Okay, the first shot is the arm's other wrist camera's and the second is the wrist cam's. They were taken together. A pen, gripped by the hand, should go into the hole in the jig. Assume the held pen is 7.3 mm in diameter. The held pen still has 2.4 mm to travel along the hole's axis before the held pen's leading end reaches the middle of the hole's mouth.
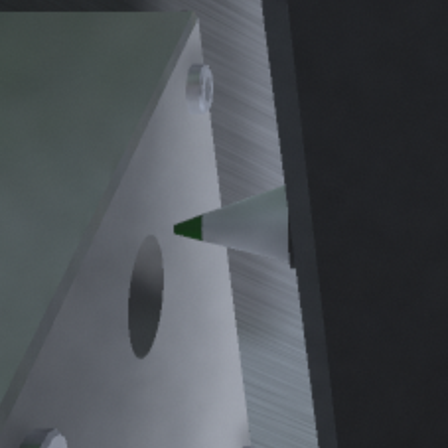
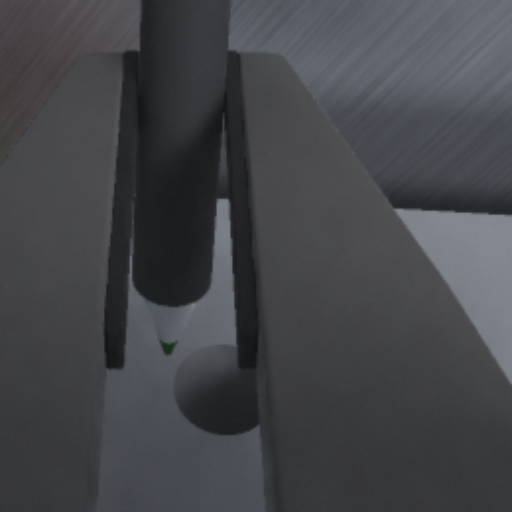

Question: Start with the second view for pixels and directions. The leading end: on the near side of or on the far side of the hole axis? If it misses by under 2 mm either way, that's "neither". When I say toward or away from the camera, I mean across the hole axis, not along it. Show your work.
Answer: The second view: leading end at [167, 352], hole at [224, 387]
The first view: leading end at [174, 229], hole at [146, 295]
Let g be the gap along the axis, d the offset away from the second view's camera, and s the offset to the right in the second view
s ≈ -5.4 mm
In the second view it looks 2.5 mm out along the axis: 0.61 g + 0.79 d + 0.03 s = 2.5
In the first view it looks 1.6 mm out along the axis: 0.96 g + 0.19 d + 0.18 s = 1.6
Solving: g = 2.4 mm, d = 1.5 mm
Answer: neither
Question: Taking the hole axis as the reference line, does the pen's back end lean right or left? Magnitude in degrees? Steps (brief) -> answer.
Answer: Leading end at [167, 352]
30 mm back along its center line: [182, 74]
If it were straight, that would be at [173, 92]
The difference has a component of 7.4 px right
At about 12.24 px/mm, that's 7.4 / 12.24 = 0.6 mm
Its back end leans asin(0.6 / 30) = 1° that way, so its leading end points left
Answer: Right, 1 degree
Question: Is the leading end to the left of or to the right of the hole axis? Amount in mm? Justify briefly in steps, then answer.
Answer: Leading end at [167, 352], hole at [224, 387]
Gap along the axis ≈ 2.4 mm
Pushed straight in, it lands at [167, 370]
Its miss has a component of 57.3 px left
Scale that way ≈ 10.64 px/mm
Offset = 57.3 / 10.64 = 5.4 mm
Answer: Left, 5.4 mm
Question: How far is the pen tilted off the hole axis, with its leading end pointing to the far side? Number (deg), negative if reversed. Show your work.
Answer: If it were straight, the pen would be seen about 39° from end-on
It's seen about 44° from end-on
Its back end leans 44 - 39 = 5° to the far side, so its leading end points to the near side
Answer: -5
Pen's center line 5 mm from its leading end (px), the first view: [239, 225]
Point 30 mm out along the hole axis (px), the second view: [239, 132]
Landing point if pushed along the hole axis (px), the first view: [142, 229]
